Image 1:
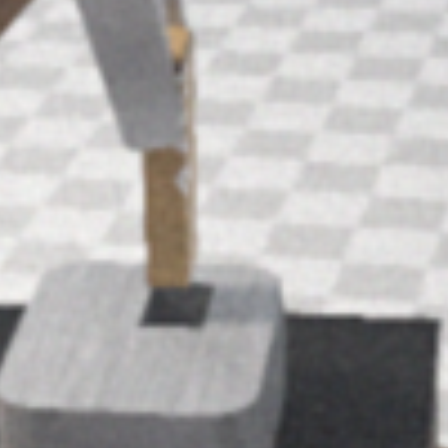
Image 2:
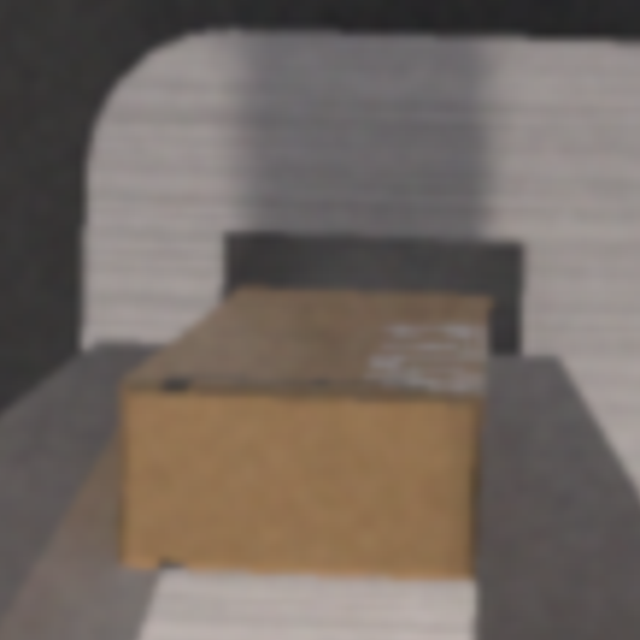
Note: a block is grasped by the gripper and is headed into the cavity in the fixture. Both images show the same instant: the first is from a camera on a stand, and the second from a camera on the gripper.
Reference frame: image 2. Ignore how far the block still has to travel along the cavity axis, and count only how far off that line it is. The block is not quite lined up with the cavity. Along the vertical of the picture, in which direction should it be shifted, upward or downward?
Upward
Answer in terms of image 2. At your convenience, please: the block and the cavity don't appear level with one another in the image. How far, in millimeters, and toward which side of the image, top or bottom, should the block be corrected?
Toward the top, 0.9 mm
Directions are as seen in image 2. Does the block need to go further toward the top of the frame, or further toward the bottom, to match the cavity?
Further toward the top
